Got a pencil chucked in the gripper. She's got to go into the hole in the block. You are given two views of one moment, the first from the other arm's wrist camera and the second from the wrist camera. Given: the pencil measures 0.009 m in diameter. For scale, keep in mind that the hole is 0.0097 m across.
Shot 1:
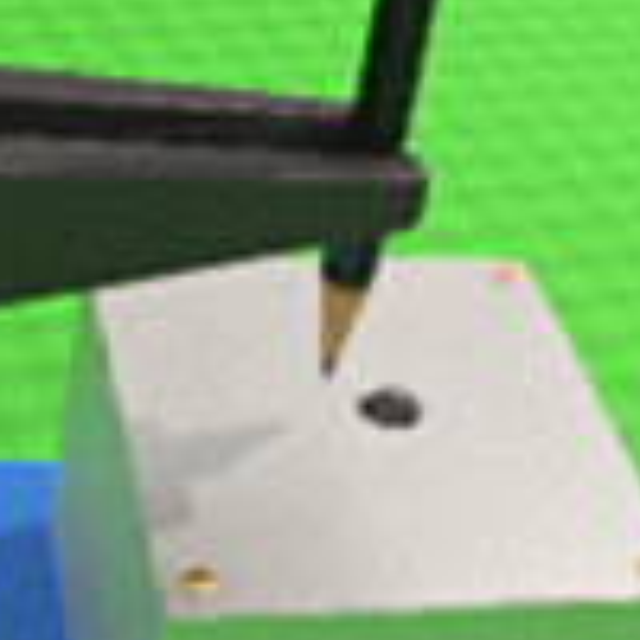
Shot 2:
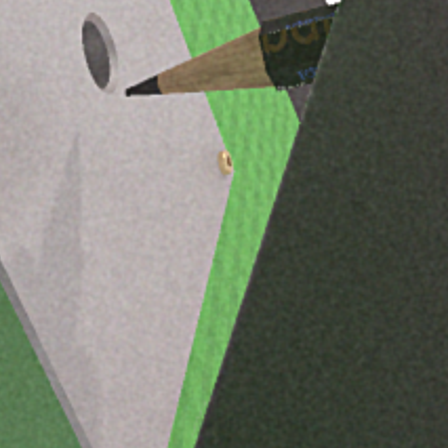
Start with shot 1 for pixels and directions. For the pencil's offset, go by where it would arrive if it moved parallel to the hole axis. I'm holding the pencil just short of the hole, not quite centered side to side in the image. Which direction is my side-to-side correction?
Rightward.
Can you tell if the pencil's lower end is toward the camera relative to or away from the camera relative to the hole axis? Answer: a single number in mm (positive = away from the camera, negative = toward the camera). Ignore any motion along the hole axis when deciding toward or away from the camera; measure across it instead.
-5.8
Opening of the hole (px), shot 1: (389, 406)
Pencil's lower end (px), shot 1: (324, 380)
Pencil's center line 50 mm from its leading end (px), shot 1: (388, 87)
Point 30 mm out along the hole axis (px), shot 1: (430, 243)
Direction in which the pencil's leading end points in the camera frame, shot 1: [-0.10, 0.83, 0.55]
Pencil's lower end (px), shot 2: (126, 92)
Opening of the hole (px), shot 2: (101, 53)
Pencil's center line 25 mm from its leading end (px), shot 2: (316, 44)
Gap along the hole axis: 6.1 mm
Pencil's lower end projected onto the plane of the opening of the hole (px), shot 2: (80, 104)
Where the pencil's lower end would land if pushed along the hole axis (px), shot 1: (317, 412)
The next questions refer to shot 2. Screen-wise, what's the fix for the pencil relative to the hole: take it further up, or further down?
Take it further up on the screen.
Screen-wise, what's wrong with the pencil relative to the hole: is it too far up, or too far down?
It's too far down on the screen.
